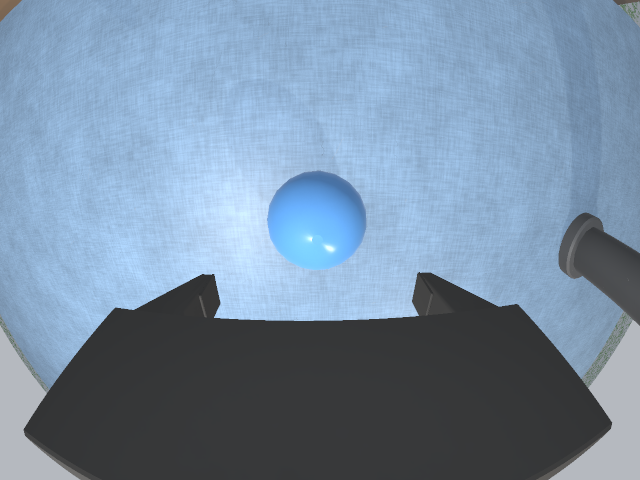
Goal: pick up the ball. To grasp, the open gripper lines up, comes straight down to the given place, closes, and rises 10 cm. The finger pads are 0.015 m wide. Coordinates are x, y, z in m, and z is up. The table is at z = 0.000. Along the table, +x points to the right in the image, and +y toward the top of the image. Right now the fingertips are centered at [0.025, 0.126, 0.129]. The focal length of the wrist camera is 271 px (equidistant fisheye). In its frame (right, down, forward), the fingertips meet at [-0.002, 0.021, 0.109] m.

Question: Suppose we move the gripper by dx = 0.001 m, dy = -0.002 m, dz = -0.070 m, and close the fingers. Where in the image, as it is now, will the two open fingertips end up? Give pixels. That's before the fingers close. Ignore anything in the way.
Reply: [252, 232] and [380, 231]

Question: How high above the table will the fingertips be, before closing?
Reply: 0.059 m

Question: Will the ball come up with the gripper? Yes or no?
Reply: No

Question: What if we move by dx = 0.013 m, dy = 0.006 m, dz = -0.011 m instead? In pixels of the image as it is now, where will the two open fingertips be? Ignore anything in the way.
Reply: [250, 265] and [435, 262]

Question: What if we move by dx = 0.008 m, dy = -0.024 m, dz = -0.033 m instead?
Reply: [256, 292] and [402, 290]

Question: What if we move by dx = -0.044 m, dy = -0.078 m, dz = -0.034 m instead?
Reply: [197, 351] and [313, 357]

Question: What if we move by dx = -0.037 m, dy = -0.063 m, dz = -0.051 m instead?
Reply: [208, 321] and [324, 324]
